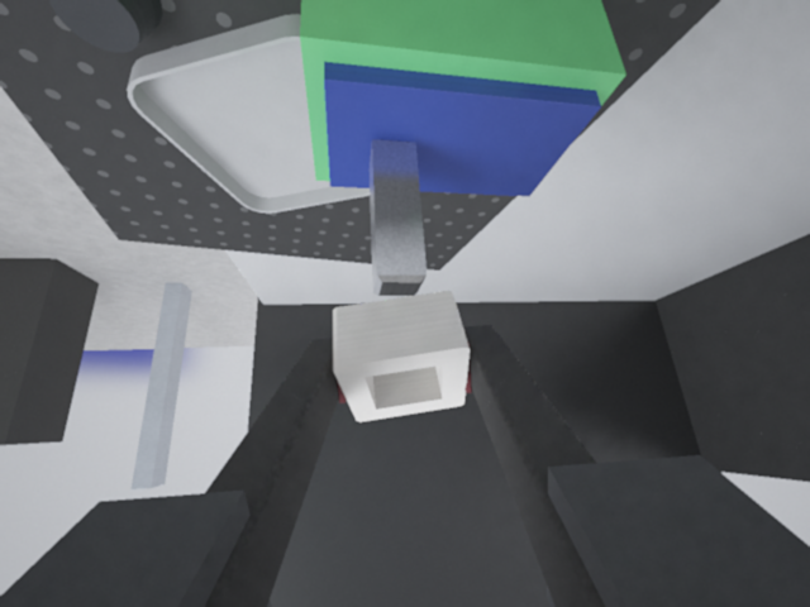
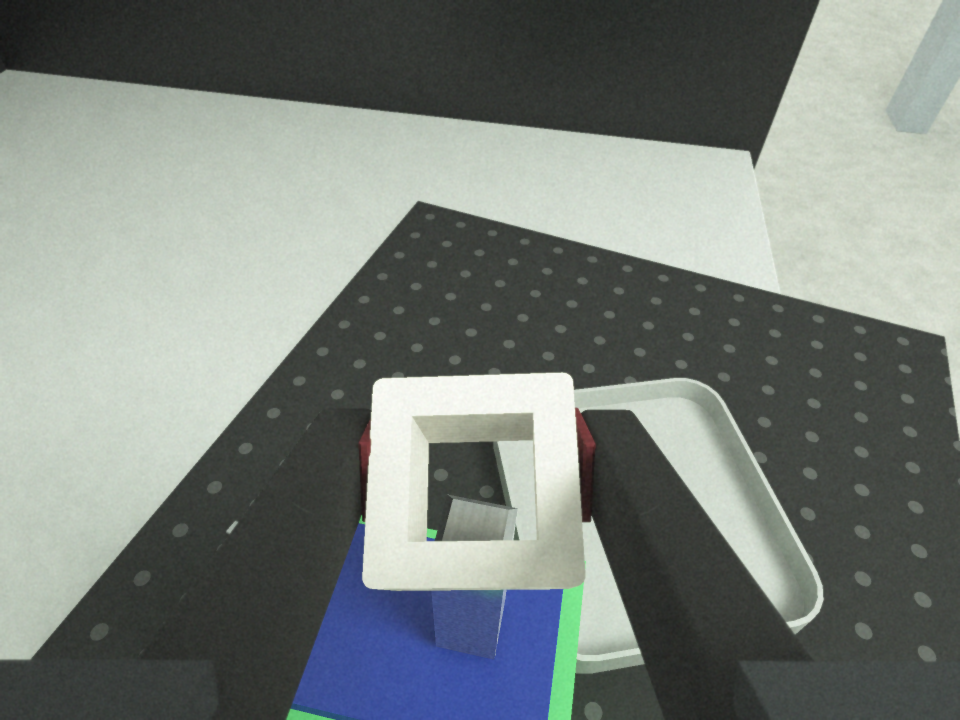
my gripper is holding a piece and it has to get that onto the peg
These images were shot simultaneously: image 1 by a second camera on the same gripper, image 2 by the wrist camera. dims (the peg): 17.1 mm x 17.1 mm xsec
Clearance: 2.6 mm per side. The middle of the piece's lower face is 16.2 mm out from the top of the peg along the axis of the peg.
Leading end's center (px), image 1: (398, 333)
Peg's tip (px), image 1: (398, 289)
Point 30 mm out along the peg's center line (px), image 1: (403, 373)
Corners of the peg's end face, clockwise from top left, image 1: (382, 282), (420, 282), (413, 295), (378, 295)
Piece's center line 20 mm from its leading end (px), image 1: (406, 385)
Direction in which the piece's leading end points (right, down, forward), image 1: [-0.13, -0.76, 0.64]
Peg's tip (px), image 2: (474, 530)
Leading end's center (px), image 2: (480, 494)
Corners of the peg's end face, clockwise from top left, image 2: (453, 498), (509, 509), (498, 563), (439, 551)
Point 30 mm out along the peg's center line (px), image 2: (477, 455)
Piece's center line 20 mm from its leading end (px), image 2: (472, 476)
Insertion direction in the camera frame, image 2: [-0.02, 0.67, 0.74]
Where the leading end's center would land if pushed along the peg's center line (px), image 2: (479, 531)
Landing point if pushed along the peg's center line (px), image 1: (396, 289)
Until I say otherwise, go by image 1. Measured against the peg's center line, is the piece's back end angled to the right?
Yes
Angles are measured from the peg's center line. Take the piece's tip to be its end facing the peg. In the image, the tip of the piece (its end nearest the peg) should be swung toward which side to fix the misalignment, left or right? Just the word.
right
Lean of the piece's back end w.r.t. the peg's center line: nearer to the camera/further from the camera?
Nearer
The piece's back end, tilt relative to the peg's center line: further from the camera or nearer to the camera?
Nearer
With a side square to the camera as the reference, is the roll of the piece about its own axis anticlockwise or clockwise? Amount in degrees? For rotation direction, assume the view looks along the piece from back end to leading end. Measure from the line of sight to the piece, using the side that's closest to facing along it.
Anticlockwise, 1 deg
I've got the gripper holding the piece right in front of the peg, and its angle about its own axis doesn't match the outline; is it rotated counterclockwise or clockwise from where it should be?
It's rotated 12° counterclockwise from where it should be.
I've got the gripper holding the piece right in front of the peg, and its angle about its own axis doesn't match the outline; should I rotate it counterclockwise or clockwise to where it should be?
Rotate it 12° clockwise.
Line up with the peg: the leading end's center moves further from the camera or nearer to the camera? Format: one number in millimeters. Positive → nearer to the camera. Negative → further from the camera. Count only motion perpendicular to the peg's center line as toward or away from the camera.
-0.2
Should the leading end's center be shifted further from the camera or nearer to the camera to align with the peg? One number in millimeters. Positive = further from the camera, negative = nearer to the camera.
0.2
